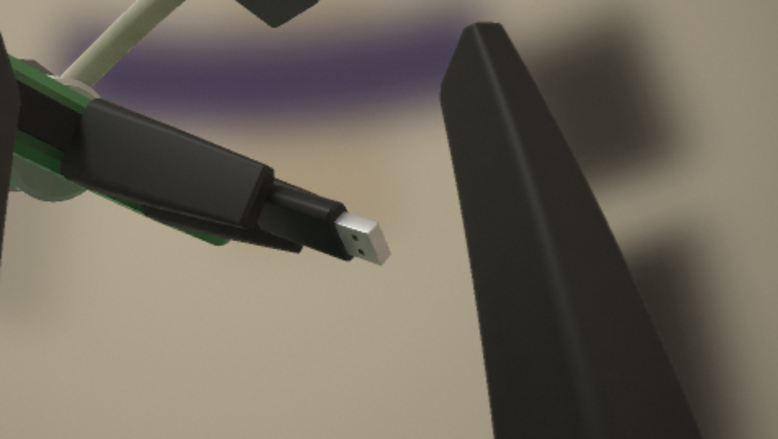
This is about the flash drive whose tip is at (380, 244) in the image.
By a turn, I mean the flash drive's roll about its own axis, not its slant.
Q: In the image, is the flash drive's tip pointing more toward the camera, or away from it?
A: Toward
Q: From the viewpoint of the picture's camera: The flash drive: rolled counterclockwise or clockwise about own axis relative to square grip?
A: Clockwise
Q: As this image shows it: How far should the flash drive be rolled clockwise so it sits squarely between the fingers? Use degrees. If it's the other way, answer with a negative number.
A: -27.6
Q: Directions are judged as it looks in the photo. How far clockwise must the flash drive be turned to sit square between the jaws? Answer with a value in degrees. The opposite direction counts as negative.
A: -27.6
